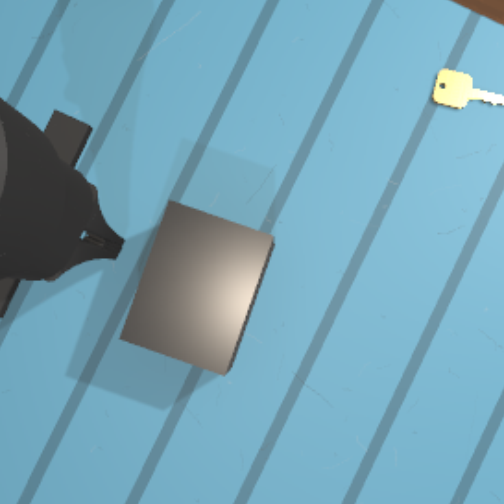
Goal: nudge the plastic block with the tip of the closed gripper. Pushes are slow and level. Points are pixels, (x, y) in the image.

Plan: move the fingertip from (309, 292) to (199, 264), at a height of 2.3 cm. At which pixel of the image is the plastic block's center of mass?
(202, 289)

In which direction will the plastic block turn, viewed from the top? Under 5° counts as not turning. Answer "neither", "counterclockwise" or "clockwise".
counterclockwise
